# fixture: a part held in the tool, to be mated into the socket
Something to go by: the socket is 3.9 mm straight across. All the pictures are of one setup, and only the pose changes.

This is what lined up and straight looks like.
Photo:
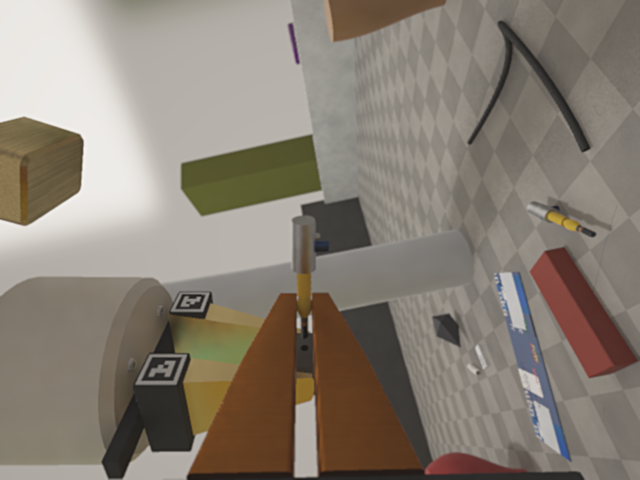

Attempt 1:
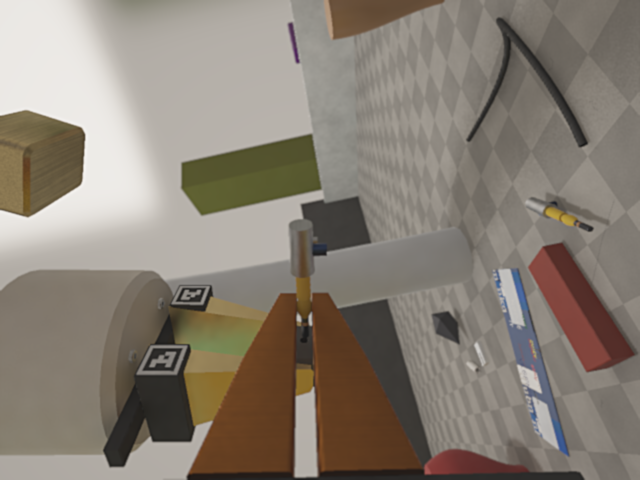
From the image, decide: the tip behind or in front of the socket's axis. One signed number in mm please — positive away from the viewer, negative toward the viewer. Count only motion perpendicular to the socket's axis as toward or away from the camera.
-2

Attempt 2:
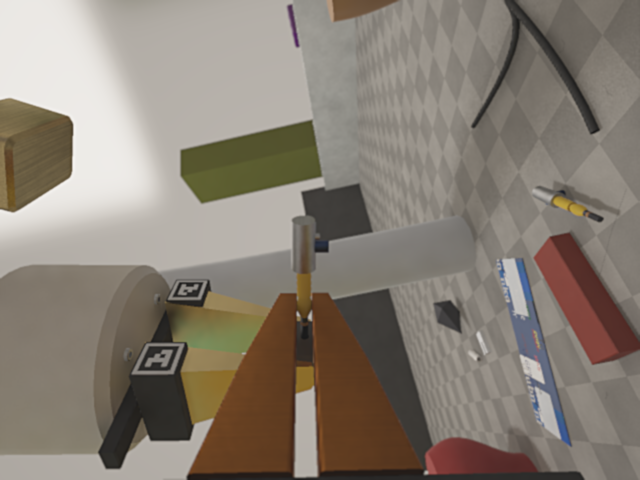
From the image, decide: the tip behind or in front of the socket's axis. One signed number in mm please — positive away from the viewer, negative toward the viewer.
0

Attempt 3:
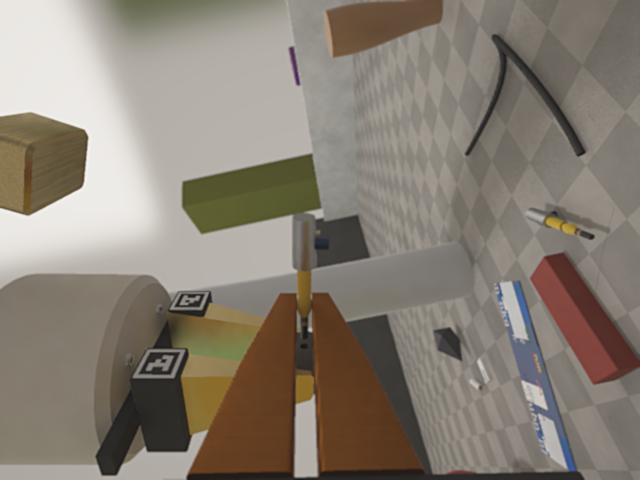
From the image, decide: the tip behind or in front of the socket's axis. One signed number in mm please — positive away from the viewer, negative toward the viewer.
0

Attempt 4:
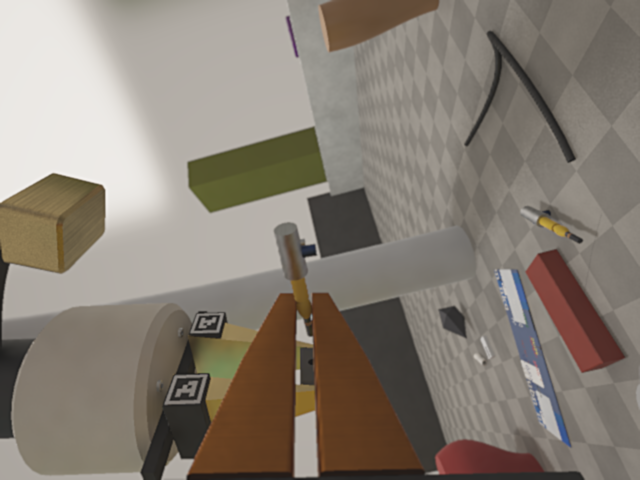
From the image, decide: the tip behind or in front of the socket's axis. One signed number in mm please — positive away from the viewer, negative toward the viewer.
-8

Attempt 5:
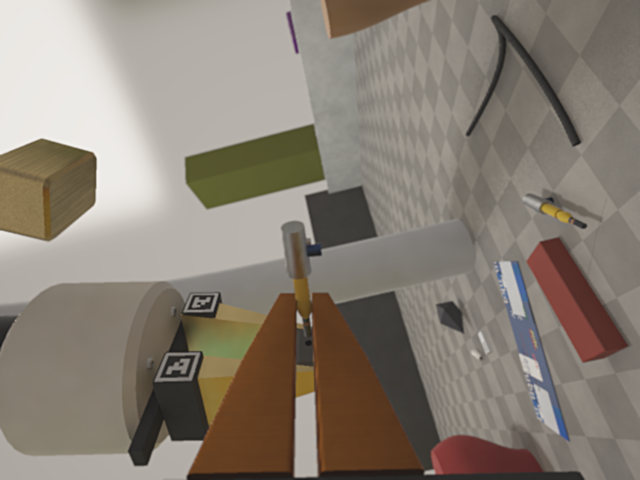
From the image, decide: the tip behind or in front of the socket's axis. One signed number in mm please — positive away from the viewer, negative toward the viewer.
-9

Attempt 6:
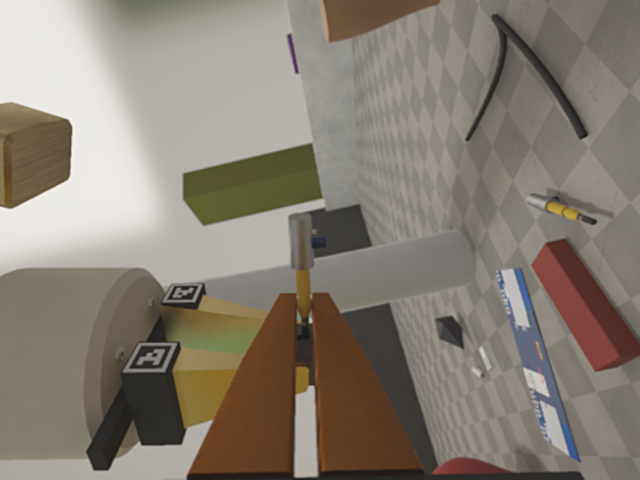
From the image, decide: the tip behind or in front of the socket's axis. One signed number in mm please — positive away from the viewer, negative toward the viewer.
0

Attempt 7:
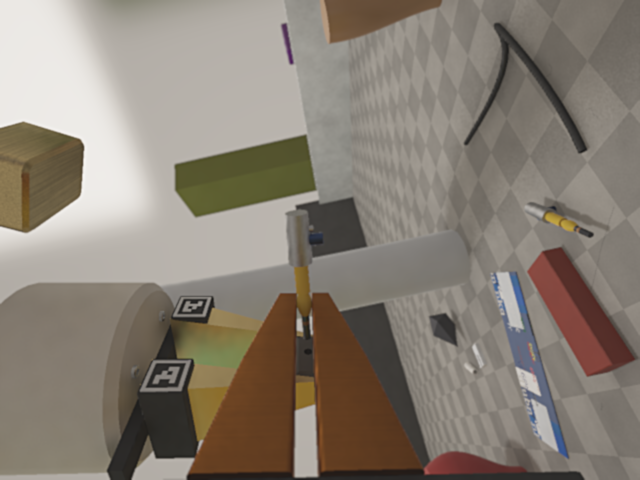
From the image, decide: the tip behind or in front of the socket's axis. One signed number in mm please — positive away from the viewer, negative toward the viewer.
-1
